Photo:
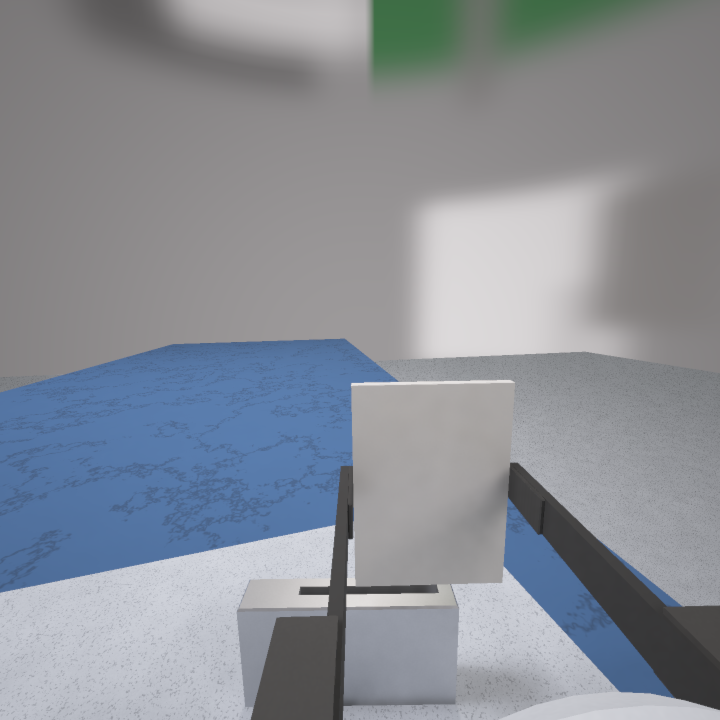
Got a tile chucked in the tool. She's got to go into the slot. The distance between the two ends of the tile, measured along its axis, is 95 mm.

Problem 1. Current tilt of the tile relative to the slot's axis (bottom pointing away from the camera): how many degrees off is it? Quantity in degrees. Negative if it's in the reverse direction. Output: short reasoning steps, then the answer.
If it were straight, the tile would be seen about 47° from end-on
It's seen about 47° from end-on
Its back end leans 47 - 47 = 0°
So: 0
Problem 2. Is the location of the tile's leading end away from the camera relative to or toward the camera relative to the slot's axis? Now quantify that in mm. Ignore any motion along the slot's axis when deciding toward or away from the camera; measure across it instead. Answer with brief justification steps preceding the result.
Bottom at [428, 581], slot at [368, 589]
Gap along the axis ≈ 10.7 mm
Pushed straight in, it lands at [427, 600]
Its miss has a component of 5.9 px toward the camera
Scale that way ≈ 1.82 px/mm
Offset = 5.9 / 1.82 = 3.2 mm
So: toward, 3.2 mm
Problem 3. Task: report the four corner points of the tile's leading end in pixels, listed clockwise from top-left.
[355, 578], [498, 575], [502, 583], [355, 587]
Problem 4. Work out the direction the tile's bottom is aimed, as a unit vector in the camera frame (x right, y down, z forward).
[0.02, 0.99, 0.16]
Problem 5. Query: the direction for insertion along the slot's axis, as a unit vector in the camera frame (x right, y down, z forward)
[0.02, 0.99, 0.16]
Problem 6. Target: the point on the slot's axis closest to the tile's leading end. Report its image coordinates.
[368, 570]
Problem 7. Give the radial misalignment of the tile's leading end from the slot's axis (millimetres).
28.4 mm
